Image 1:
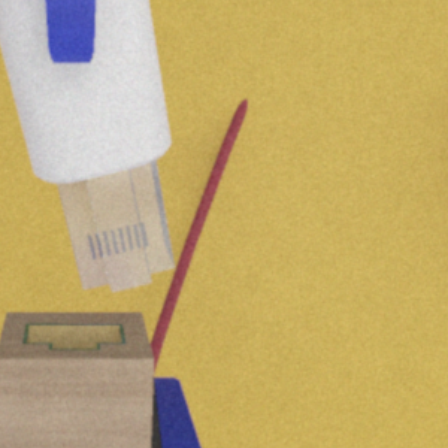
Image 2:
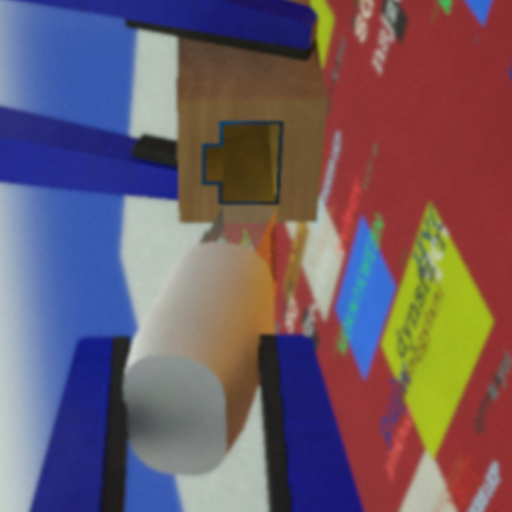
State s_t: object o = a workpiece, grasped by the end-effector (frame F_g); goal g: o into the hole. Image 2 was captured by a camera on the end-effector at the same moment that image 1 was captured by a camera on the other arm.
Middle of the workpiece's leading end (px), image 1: (125, 267)
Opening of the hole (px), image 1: (74, 333)
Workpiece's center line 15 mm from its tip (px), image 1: (102, 157)
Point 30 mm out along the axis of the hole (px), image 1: (74, 93)
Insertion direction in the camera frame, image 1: [-0.01, 0.94, 0.34]
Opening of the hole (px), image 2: (250, 164)
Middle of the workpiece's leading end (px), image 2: (250, 247)
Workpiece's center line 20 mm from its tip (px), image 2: (215, 325)
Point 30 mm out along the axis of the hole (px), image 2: (261, 324)
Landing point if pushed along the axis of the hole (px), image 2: (247, 204)
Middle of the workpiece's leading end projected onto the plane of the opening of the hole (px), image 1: (123, 334)
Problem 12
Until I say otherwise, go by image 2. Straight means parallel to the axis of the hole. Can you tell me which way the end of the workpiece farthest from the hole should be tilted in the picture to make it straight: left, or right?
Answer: Right
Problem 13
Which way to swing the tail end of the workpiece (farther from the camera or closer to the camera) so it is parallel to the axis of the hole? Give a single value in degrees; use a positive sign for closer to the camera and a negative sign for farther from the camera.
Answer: -14
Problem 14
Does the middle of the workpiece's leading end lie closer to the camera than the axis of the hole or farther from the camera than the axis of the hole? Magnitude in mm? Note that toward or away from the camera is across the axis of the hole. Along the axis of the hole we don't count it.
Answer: 6.4 mm farther
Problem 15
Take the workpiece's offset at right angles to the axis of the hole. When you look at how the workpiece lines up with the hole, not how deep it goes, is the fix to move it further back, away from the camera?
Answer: No
